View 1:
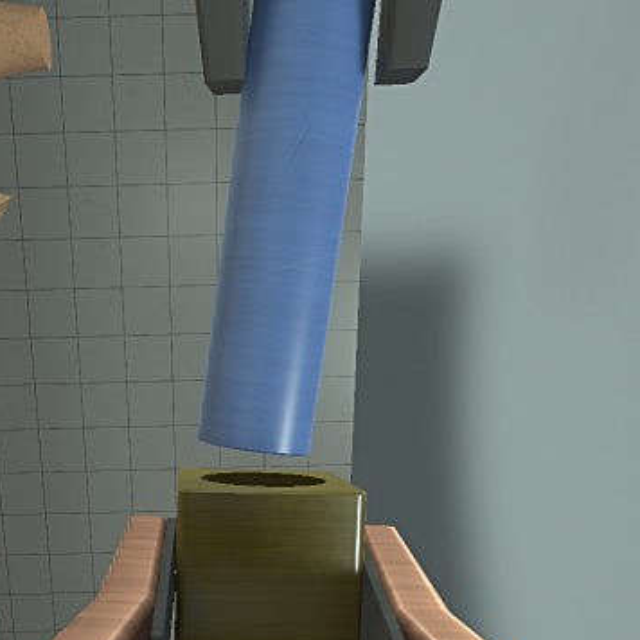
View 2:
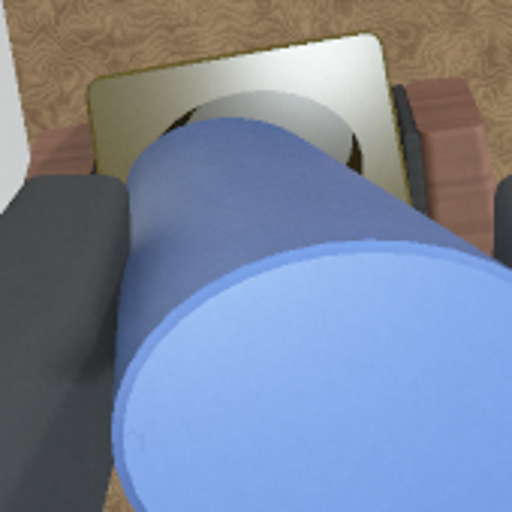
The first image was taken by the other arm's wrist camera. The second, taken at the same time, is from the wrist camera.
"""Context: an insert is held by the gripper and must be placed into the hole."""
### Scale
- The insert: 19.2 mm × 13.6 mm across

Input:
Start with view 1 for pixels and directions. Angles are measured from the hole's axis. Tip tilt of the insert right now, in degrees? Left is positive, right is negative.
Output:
+6°
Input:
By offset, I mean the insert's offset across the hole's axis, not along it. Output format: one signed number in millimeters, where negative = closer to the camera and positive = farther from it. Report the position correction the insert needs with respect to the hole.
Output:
1
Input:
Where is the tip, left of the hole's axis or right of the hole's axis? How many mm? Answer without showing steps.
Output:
2 mm left
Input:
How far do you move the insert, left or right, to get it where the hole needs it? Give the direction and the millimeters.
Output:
2 mm right
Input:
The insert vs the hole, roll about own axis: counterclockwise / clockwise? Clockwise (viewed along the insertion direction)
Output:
clockwise
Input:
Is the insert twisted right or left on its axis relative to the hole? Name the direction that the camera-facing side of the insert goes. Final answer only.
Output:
left
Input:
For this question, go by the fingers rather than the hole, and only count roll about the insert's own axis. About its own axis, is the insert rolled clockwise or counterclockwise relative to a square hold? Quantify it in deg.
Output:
0°
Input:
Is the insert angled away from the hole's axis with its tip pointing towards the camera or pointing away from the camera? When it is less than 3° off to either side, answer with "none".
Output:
none
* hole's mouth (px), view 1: (262,478)
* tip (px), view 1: (251,447)
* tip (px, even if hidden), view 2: (228,191)
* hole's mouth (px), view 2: (252,175)
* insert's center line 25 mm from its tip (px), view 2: (246,221)
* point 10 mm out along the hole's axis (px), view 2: (248,184)
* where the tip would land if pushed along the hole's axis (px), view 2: (231,185)
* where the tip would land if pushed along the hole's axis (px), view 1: (251,479)
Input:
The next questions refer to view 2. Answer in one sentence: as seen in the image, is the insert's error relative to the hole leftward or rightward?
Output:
Its error is leftward.
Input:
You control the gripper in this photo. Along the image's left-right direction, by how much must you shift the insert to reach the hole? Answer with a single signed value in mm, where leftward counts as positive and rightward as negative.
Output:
-2 mm
